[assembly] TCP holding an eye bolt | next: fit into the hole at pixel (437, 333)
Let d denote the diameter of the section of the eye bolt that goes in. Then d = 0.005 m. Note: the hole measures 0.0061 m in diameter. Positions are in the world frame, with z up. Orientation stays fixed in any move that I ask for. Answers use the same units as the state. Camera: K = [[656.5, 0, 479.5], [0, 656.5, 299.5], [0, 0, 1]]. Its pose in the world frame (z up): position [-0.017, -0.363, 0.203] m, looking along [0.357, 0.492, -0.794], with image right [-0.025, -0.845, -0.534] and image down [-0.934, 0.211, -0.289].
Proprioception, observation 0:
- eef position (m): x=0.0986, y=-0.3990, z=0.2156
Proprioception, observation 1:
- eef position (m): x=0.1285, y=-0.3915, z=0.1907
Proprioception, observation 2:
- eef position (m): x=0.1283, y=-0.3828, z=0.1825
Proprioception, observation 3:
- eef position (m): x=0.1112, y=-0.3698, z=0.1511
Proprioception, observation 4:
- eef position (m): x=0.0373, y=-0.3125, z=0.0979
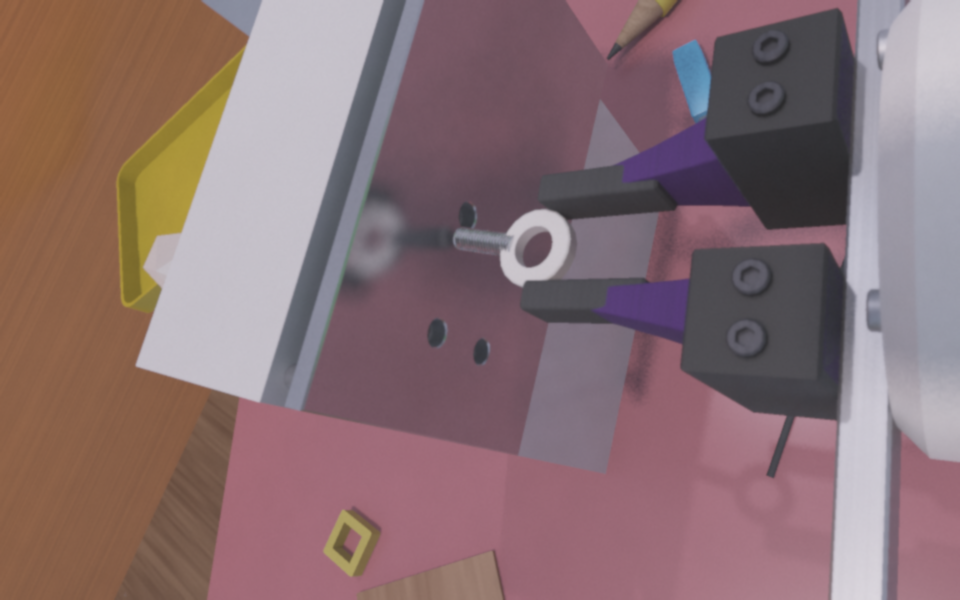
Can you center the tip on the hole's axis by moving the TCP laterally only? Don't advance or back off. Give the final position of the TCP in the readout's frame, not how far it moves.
x=0.0176, y=-0.3060, z=0.0954

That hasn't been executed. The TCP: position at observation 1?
x=0.1285, y=-0.3915, z=0.1907

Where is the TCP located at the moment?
x=0.0373, y=-0.3125, z=0.0979
